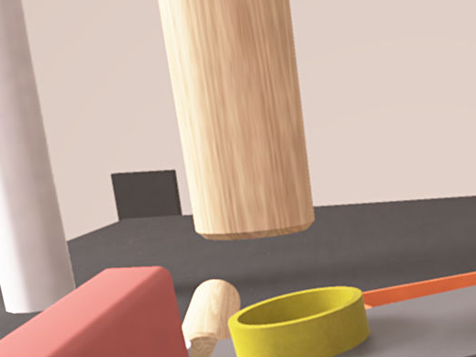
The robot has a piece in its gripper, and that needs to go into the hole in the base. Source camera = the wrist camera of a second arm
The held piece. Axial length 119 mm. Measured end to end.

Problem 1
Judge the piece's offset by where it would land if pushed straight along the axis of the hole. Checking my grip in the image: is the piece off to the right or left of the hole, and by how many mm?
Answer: Left, 4.4 mm
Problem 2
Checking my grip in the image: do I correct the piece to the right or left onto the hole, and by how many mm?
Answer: Right, 4.4 mm
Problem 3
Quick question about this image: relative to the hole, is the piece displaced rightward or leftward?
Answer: It's displaced leftward.
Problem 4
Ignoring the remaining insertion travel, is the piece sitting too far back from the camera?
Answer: No.
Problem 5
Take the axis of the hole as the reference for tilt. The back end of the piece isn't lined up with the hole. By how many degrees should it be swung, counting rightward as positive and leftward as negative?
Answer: -6°
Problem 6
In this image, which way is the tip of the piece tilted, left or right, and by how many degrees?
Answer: Left, 6 degrees
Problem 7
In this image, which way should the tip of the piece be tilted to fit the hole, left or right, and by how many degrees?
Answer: Right, 6 degrees
